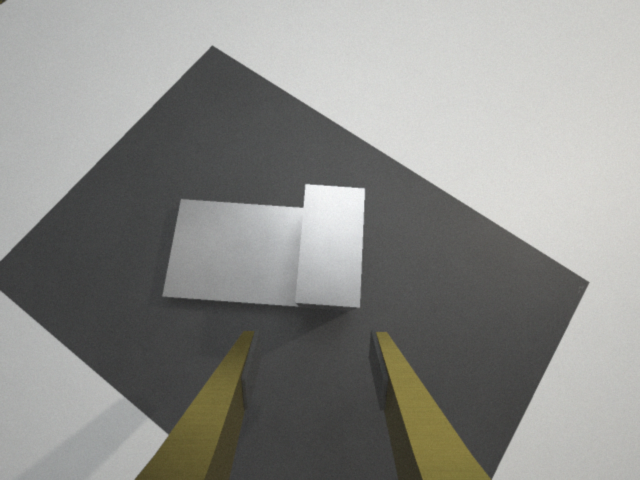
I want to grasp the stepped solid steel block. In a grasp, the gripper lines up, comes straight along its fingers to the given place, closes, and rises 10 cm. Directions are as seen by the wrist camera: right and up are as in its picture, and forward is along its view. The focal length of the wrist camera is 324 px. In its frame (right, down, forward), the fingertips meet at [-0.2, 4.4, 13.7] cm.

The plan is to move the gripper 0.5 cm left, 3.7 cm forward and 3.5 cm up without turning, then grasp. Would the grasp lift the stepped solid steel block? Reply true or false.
false

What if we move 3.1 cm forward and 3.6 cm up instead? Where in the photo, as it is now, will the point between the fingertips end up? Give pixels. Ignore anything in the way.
[316, 254]

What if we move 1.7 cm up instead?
[314, 302]
